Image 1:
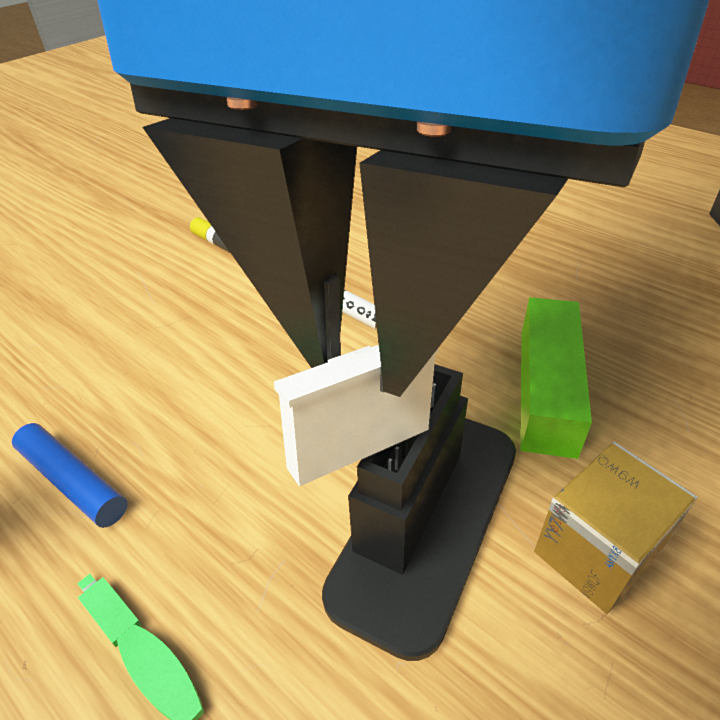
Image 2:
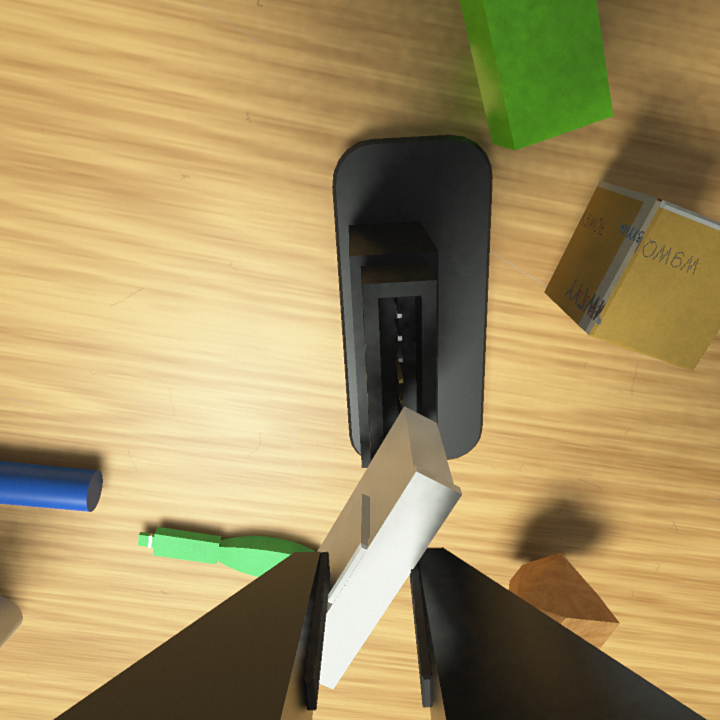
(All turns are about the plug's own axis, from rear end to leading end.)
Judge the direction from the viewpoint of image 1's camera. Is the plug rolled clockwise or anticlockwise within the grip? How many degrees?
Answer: clockwise, 31.2°

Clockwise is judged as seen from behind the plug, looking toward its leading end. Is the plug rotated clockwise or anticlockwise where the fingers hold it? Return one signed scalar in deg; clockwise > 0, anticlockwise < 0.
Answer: 31.2

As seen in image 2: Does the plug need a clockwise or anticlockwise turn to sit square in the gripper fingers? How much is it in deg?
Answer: anticlockwise, 31.2°
